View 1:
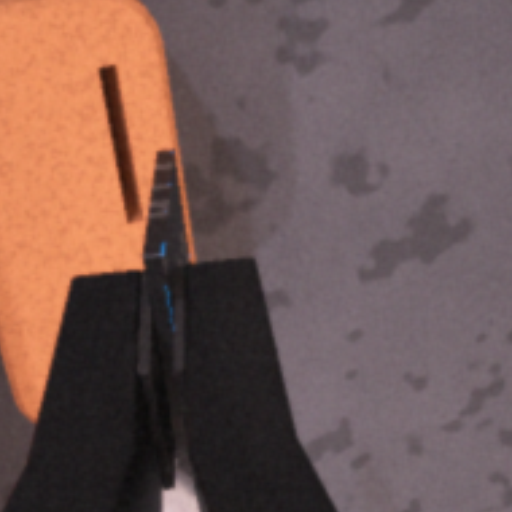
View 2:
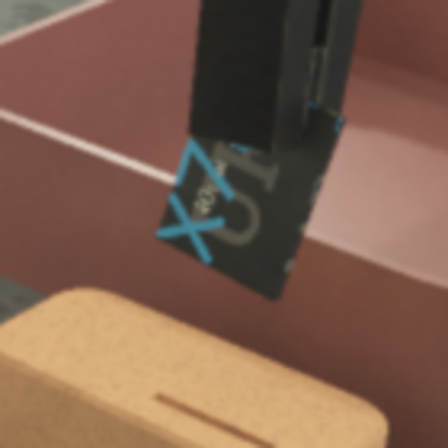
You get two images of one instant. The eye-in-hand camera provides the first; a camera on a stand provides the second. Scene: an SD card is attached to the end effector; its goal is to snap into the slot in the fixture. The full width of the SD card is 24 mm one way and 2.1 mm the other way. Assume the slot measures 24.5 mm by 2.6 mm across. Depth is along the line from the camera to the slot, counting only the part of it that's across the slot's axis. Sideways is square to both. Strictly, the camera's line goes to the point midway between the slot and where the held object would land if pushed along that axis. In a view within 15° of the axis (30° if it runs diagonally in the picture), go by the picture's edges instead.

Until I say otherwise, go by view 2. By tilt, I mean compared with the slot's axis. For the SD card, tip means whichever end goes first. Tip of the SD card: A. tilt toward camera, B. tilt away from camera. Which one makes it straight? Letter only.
B

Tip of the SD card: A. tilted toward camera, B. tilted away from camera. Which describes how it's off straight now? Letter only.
A

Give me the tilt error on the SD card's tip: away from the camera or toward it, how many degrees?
Toward the camera, 8.2°

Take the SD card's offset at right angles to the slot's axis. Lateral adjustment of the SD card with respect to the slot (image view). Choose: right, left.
Right

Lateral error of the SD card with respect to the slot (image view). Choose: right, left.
Left

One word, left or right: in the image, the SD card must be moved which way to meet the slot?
right

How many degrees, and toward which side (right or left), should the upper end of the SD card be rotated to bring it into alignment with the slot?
13.5° to the left

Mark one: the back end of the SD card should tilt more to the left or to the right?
left
